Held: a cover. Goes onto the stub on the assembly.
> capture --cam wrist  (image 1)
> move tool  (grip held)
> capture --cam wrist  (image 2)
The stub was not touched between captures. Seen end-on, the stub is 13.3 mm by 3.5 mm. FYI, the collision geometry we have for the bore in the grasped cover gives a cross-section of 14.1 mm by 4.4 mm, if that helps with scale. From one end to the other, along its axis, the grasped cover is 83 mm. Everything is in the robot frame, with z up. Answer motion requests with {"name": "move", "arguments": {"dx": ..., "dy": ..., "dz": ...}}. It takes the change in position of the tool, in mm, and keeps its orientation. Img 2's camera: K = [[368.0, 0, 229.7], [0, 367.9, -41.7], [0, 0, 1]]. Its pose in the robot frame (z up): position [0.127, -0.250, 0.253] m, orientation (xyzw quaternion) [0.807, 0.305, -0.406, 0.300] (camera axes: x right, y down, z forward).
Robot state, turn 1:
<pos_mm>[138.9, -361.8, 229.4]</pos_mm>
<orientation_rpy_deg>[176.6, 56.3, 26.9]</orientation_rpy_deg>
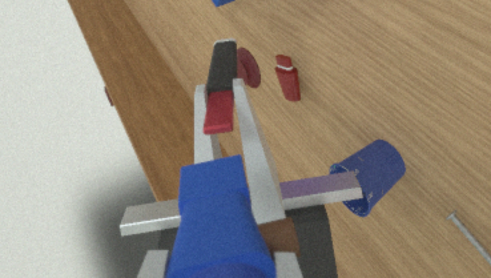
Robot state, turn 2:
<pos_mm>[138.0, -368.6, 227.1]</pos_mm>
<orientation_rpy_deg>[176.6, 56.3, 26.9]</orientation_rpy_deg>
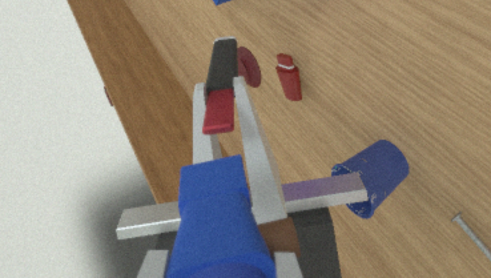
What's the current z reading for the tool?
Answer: 227.1

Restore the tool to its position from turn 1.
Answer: {"name": "move", "arguments": {"dx": 0.9, "dy": 6.8, "dz": 2.3}}
